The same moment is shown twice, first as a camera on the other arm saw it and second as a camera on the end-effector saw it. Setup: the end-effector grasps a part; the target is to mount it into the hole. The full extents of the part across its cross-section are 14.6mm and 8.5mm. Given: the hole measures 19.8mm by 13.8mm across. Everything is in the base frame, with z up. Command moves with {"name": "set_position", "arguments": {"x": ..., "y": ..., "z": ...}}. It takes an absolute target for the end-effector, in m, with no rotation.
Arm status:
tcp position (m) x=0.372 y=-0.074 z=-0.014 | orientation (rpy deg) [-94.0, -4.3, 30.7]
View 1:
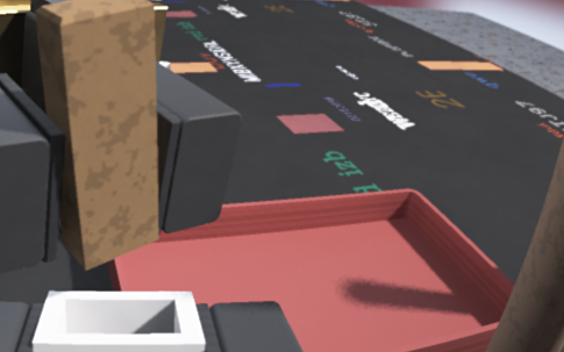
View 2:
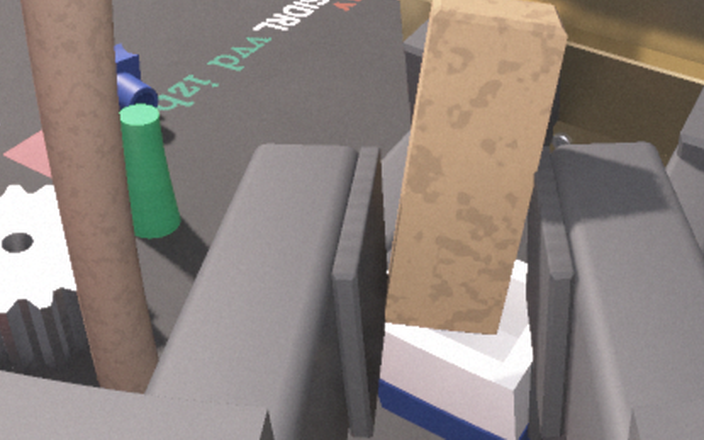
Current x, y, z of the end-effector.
x=0.372 y=-0.074 z=-0.014
